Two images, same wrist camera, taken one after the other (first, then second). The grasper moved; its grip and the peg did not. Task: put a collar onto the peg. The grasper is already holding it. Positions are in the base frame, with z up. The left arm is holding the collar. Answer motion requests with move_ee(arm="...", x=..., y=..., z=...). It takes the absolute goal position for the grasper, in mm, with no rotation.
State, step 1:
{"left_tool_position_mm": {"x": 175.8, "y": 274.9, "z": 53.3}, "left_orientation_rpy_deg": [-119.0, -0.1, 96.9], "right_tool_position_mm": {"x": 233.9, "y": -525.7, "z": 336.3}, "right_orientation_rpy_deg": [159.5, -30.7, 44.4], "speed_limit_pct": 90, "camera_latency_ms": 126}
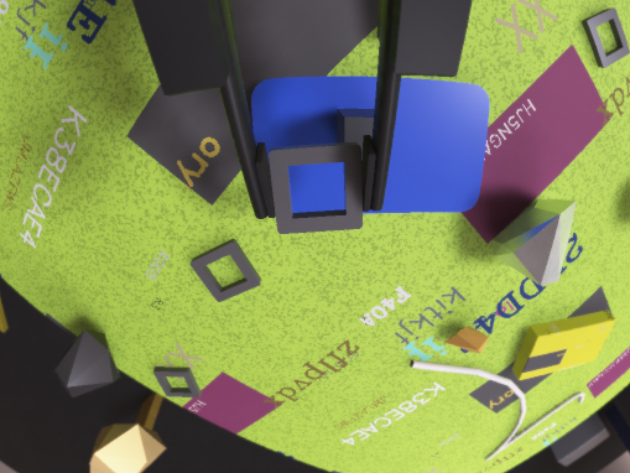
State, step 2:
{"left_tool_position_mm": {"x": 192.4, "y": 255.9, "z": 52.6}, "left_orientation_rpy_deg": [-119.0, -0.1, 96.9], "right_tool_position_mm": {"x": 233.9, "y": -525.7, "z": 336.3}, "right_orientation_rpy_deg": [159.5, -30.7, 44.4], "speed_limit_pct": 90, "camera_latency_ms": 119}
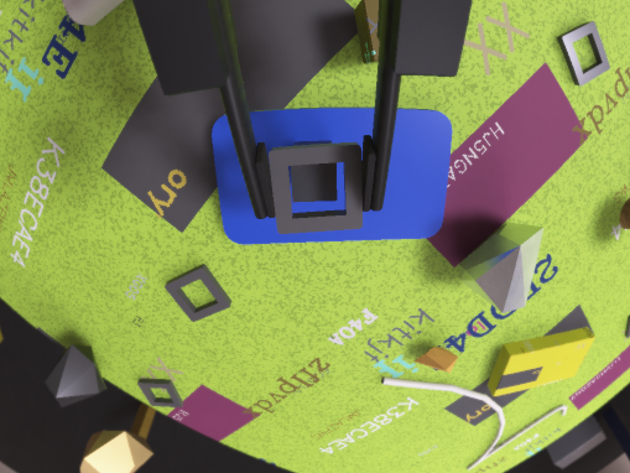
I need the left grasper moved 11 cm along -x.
move_ee(arm="left", x=82.4, y=255.9, z=52.6)
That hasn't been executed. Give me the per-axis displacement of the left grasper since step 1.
{"x": 16.6, "y": -19.0, "z": -0.7}
